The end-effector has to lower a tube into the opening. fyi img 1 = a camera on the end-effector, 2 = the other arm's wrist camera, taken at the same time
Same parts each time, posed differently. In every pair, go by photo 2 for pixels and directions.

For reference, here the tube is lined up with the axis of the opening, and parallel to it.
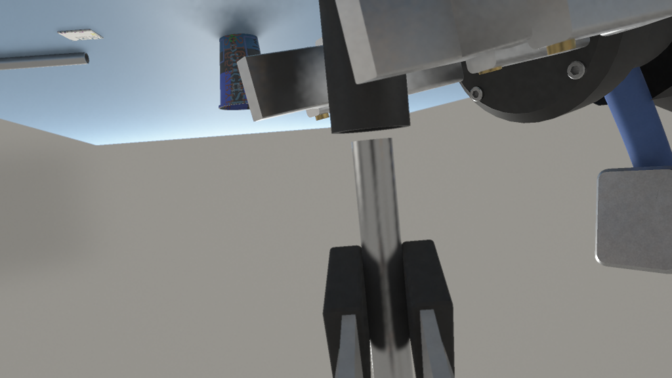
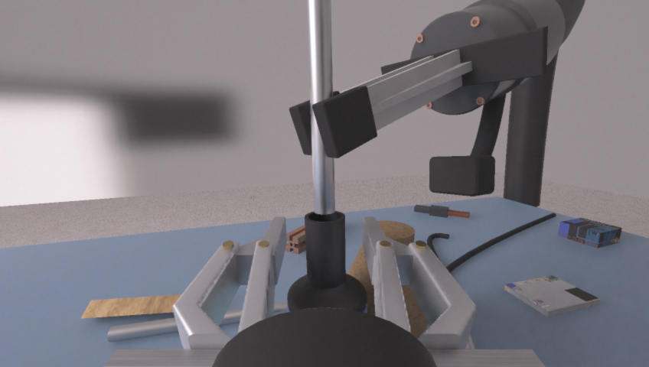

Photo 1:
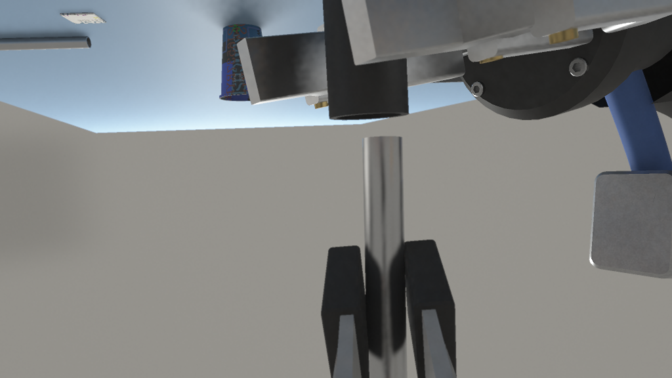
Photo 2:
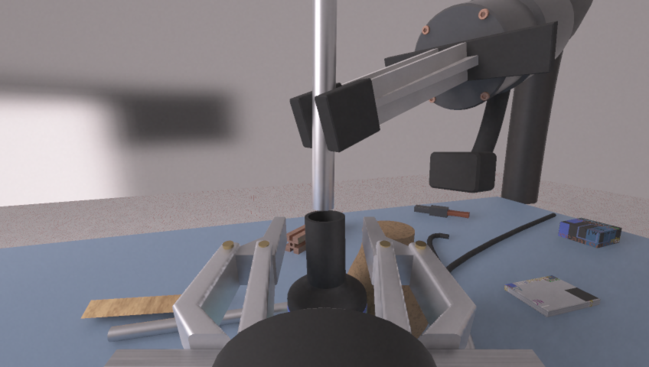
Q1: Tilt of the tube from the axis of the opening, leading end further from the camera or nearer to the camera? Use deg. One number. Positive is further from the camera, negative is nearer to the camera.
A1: -4
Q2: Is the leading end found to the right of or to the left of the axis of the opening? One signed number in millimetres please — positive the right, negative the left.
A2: -0.8
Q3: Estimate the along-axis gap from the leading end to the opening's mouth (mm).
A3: 5.1 mm

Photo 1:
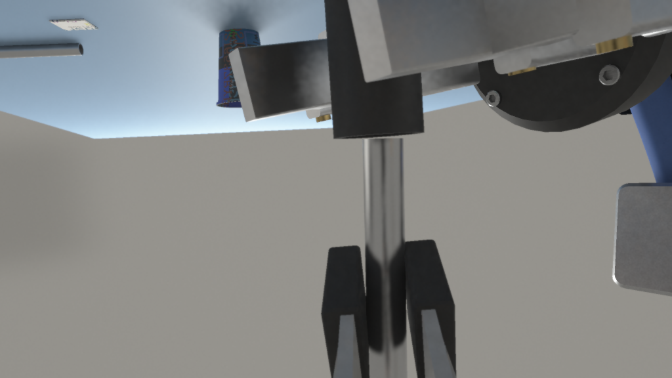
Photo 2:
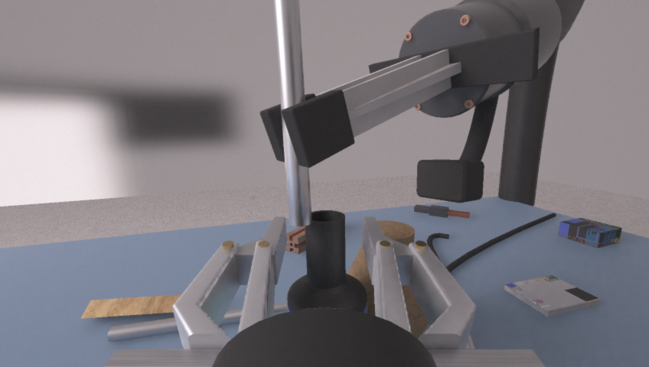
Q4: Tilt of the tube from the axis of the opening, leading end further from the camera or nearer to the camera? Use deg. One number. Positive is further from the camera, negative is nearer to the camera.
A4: -2
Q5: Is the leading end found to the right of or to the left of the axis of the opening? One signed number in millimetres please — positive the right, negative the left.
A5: -10.6
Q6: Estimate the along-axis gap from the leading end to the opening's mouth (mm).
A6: 0.3 mm

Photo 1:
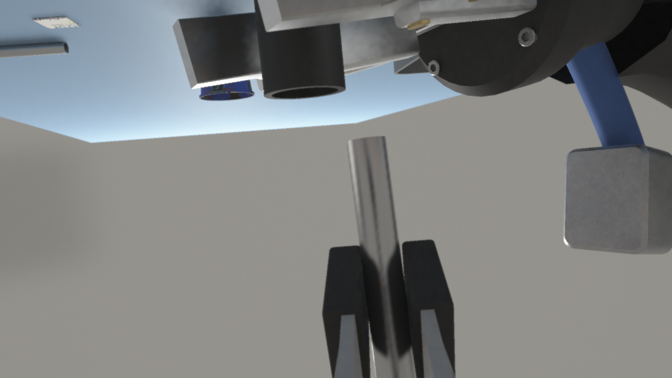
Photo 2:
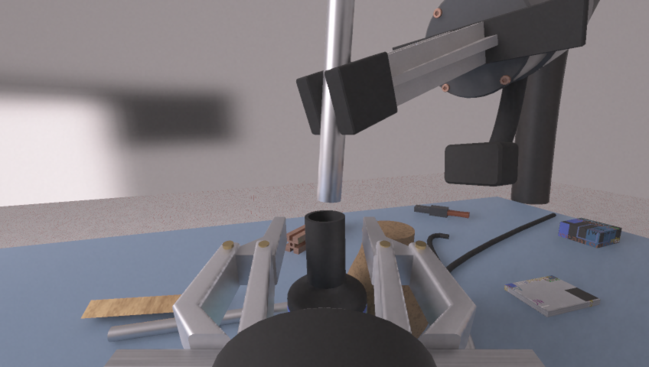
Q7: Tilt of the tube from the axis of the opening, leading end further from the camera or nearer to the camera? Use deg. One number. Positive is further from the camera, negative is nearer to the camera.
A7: -1
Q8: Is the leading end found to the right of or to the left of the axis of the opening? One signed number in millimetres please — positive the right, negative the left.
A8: 1.9
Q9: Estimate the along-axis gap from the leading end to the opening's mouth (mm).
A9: 11.6 mm

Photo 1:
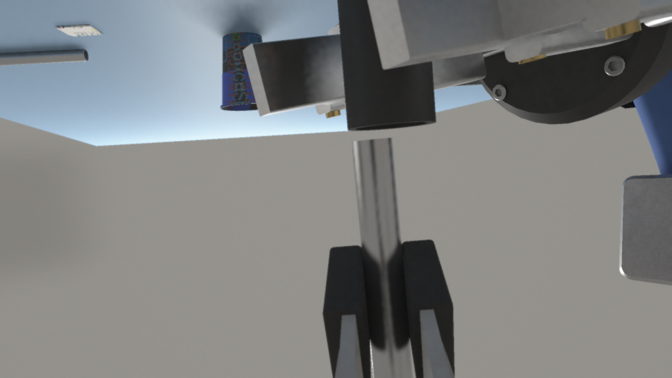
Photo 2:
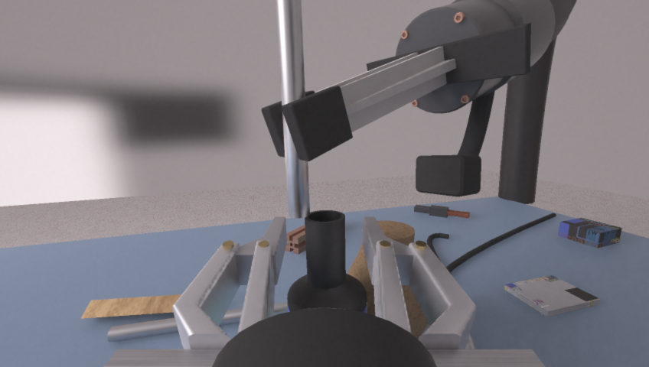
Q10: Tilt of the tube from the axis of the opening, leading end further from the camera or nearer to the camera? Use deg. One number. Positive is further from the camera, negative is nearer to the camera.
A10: 1
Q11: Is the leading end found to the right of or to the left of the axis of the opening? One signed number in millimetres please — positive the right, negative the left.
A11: -11.4
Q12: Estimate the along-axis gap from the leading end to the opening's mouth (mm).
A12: 2.1 mm
